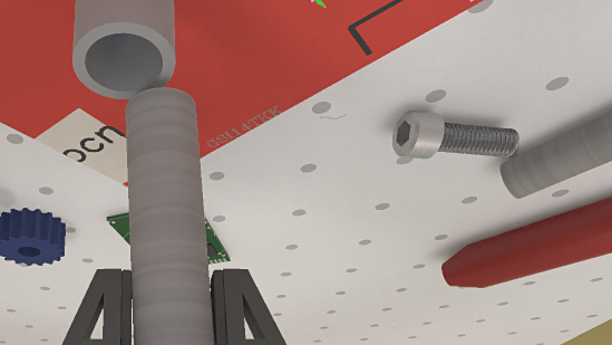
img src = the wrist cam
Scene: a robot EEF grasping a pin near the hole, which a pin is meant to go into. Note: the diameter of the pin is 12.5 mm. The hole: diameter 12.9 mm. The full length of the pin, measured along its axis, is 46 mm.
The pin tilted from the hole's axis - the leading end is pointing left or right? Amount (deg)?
Left, 2°
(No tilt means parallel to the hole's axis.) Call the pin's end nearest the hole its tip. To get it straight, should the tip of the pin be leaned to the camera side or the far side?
Lean it 4° to the far side.
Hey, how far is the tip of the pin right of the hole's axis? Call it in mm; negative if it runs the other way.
6.3
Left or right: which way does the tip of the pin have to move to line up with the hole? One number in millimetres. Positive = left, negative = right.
6.3
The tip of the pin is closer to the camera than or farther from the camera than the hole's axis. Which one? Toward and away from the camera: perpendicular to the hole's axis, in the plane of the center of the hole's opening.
Farther
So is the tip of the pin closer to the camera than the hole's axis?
No
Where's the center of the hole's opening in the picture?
[123, 64]
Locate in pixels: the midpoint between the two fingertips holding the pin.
[171, 274]
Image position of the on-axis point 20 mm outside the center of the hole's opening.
[122, 167]
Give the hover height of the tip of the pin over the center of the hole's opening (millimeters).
2.8 mm
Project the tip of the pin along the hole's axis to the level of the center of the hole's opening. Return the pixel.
[160, 97]
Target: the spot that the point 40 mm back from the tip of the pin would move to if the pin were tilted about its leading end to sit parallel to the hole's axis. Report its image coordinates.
[163, 326]
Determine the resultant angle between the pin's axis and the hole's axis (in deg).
4°
